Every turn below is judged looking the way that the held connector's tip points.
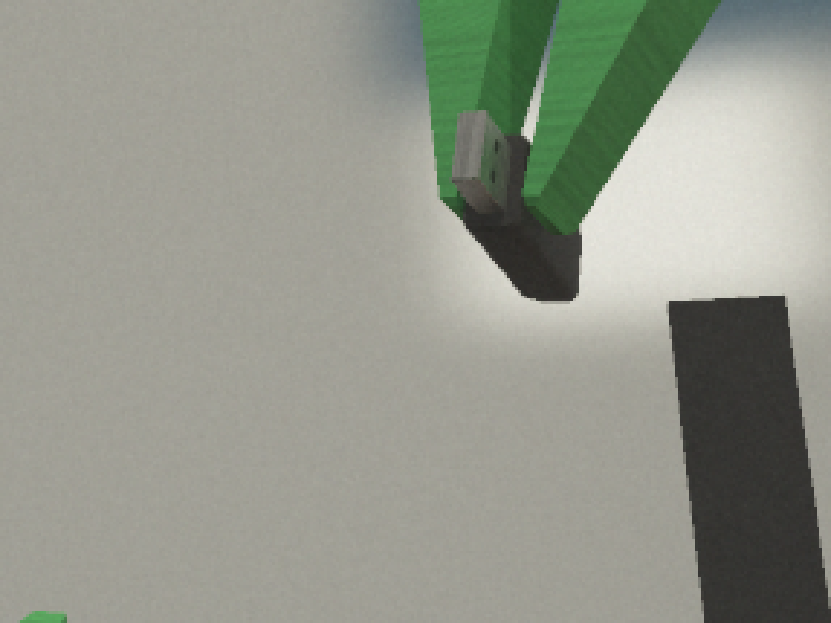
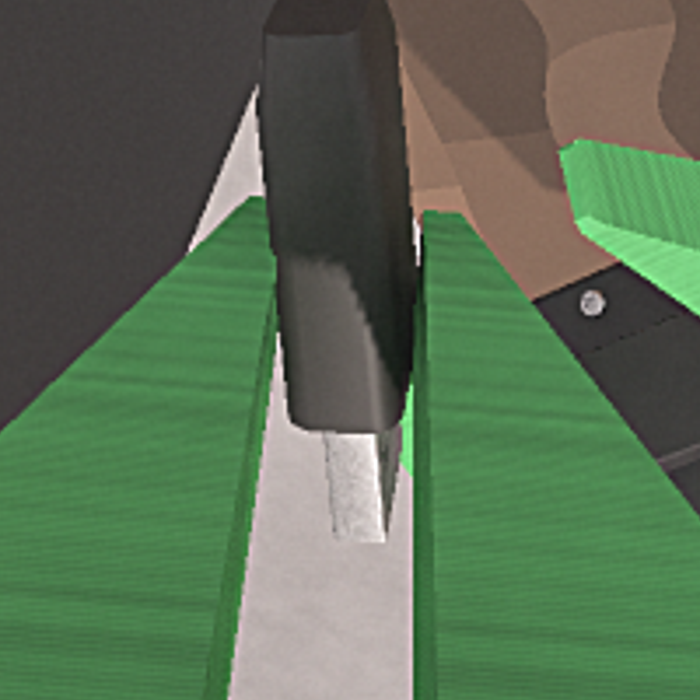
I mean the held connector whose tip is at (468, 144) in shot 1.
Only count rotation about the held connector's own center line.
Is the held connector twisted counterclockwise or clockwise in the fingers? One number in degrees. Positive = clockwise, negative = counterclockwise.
7
